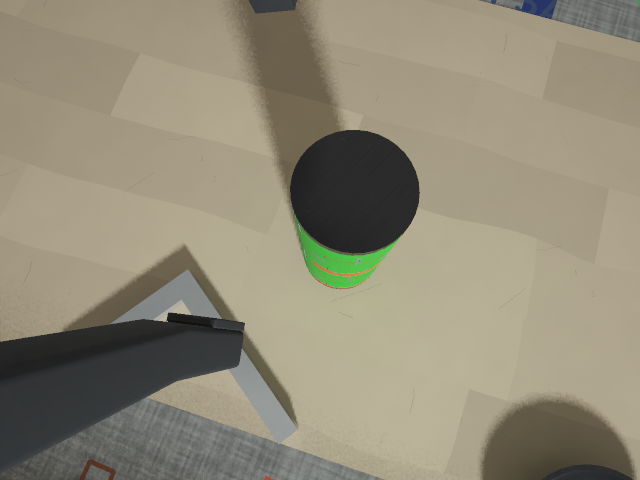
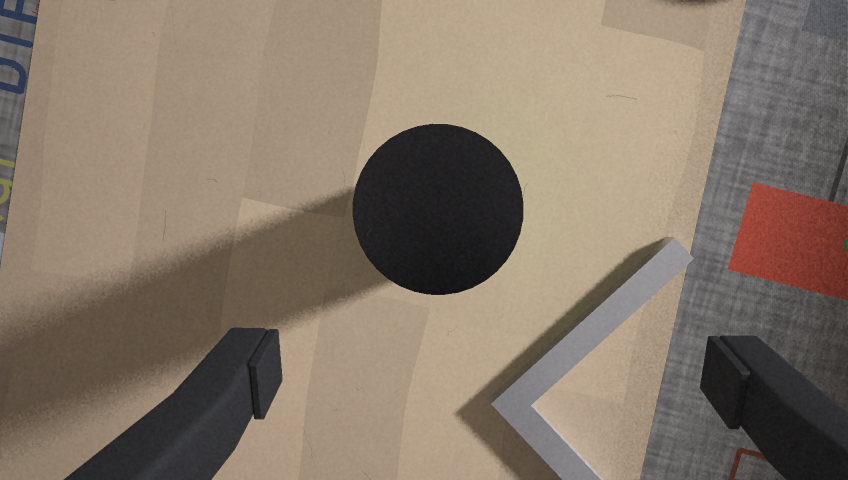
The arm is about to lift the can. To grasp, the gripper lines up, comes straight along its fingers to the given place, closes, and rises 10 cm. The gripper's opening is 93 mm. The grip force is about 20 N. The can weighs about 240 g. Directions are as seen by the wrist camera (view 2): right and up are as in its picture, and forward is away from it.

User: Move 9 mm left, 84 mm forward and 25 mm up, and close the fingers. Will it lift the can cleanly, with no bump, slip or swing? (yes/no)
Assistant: yes

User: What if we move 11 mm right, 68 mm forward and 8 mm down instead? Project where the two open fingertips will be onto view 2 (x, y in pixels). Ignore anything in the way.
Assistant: (361, 341) and (643, 345)

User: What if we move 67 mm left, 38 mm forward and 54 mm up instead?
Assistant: (77, 139) and (402, 141)
